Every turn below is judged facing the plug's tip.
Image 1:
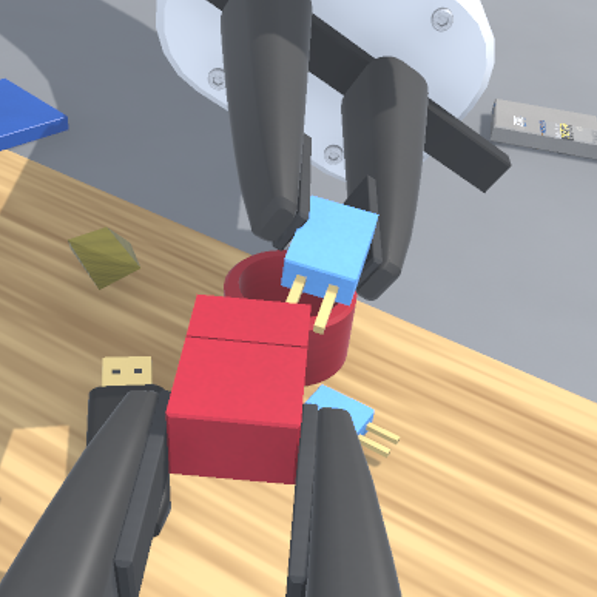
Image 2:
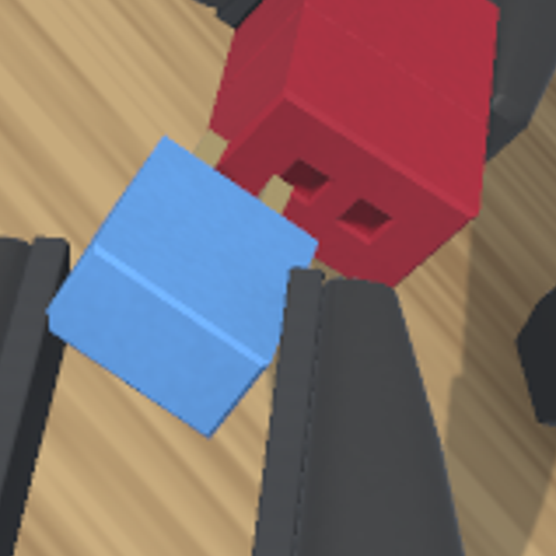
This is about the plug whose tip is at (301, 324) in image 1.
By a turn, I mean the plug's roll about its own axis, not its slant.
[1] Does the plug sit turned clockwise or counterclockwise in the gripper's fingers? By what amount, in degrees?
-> Counterclockwise, 28°
